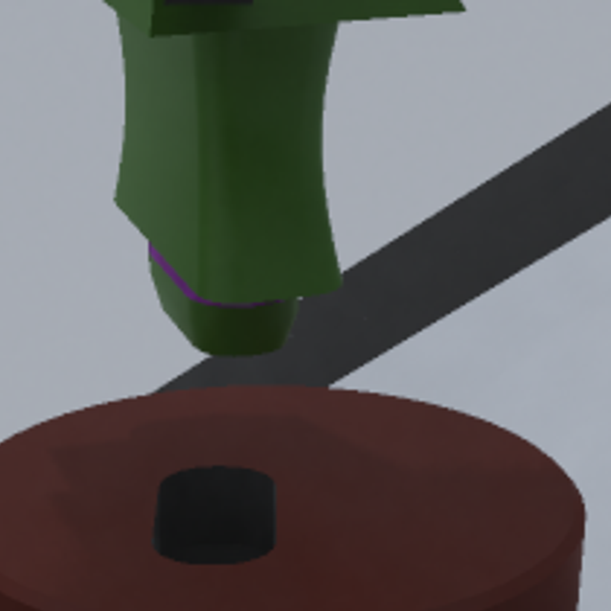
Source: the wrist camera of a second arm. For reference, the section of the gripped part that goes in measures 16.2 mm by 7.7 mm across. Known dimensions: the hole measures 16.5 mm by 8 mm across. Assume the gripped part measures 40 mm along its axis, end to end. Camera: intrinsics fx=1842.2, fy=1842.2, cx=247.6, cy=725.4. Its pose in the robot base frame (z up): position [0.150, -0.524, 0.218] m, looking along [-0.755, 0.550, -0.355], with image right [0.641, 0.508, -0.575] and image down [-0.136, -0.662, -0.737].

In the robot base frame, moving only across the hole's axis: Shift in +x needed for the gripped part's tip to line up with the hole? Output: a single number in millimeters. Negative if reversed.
7
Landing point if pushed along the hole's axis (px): [224, 444]

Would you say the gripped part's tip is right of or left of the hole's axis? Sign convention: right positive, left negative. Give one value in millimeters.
1

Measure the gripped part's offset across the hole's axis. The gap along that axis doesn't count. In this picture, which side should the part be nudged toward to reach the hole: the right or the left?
It should be nudged toward the left.

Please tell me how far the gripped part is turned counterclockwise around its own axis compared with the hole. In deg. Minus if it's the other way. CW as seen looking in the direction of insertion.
18

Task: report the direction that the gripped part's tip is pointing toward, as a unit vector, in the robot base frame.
[-0.51, -0.26, -0.82]
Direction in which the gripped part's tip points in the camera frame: [0.01, 0.85, 0.53]
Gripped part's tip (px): [222, 322]

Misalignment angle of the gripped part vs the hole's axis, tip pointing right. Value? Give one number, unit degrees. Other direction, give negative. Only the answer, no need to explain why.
0

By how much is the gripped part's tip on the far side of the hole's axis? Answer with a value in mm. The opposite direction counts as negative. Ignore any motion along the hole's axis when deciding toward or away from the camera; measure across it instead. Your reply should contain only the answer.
13

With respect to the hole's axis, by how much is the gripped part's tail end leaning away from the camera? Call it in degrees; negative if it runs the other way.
-2

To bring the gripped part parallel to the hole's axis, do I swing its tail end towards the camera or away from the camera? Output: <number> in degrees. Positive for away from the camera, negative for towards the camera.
2
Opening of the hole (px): [215, 512]
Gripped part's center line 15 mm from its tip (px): [217, 101]

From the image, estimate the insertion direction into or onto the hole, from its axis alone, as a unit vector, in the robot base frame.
[-0.49, -0.30, -0.82]

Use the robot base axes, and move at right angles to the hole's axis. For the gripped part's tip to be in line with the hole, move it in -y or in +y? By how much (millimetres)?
-y, 10 mm
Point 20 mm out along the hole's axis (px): [210, 209]

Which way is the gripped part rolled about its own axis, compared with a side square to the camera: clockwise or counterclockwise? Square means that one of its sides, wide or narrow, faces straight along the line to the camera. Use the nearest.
Counterclockwise

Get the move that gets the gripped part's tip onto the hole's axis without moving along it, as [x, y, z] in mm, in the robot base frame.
[7.1, -10.3, -0.5]
